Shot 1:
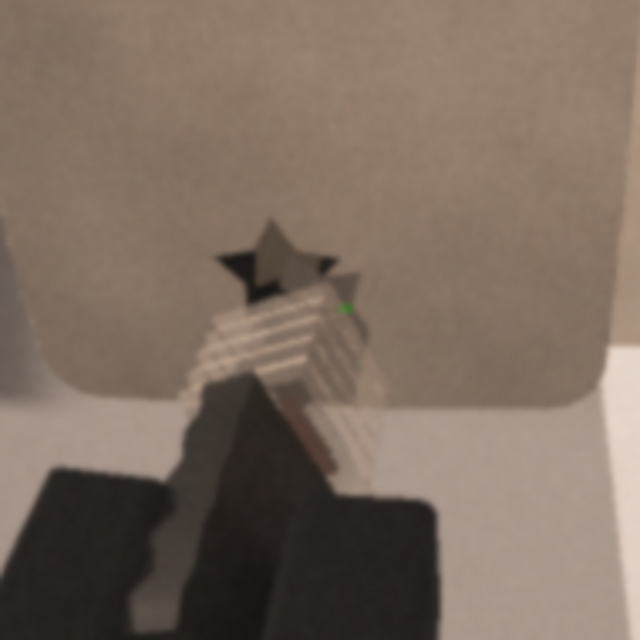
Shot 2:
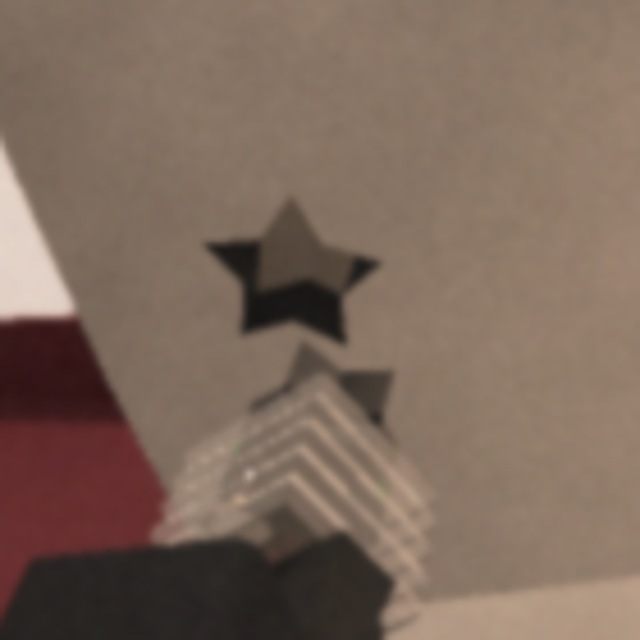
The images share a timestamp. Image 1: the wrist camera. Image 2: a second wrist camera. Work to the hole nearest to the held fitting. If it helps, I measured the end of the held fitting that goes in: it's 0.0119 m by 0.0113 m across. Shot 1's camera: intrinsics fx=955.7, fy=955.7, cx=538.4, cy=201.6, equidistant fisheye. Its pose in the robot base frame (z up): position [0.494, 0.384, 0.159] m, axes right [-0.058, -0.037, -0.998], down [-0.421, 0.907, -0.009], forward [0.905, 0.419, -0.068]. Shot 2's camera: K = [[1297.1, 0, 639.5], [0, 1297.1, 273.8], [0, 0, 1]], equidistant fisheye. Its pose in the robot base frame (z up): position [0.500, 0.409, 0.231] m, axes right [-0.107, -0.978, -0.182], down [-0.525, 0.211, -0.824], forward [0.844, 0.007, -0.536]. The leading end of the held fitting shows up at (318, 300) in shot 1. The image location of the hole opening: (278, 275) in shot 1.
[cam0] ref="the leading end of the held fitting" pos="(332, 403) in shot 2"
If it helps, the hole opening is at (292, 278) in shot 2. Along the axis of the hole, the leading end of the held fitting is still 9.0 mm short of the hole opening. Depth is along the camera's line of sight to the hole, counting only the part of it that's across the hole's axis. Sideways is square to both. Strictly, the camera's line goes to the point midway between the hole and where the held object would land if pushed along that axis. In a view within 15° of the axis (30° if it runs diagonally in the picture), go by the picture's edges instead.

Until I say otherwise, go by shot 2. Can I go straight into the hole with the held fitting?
No. Swing the held fitting's rear end 2° away from the viewer, pivoting on its tip. Turn it 22° clockwise, as seen from its rear end. Move the held fitting 6.0 mm to the left and 3.5 mm toward the viewer. Then guide it straight in.
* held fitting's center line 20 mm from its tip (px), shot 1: (278, 434)
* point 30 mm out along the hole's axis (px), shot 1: (223, 464)
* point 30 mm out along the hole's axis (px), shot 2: (199, 543)
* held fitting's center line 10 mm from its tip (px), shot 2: (307, 486)
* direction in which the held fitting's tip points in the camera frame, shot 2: [-0.01, -0.50, 0.86]
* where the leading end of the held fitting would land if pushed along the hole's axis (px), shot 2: (351, 334)
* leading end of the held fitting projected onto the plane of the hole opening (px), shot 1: (329, 253)
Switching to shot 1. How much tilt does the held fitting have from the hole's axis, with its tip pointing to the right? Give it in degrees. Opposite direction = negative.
2
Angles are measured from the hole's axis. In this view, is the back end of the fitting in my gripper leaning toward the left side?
Yes
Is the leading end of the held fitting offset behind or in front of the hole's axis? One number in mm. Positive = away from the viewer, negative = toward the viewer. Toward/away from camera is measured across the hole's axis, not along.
-4.9
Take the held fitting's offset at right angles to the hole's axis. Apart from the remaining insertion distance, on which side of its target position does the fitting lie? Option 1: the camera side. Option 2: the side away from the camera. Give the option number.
1
